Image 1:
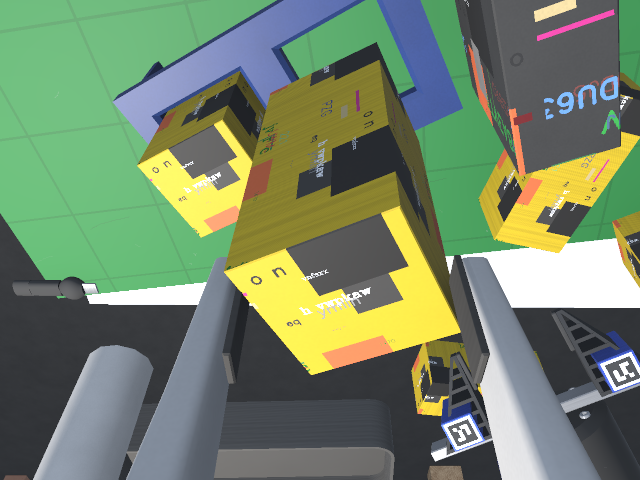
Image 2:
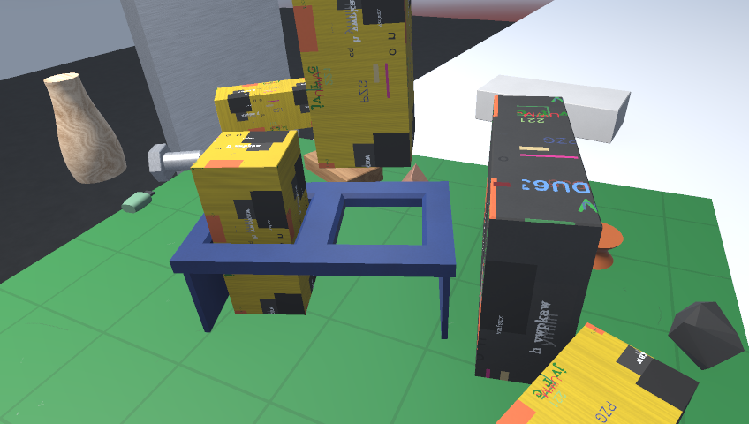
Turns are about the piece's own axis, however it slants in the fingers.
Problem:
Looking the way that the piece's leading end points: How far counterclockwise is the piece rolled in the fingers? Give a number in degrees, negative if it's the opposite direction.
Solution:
26
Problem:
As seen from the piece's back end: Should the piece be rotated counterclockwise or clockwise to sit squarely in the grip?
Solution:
Clockwise
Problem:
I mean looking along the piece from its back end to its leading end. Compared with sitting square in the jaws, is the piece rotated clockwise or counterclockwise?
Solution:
Counterclockwise
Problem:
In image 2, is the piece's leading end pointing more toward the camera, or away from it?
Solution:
Away
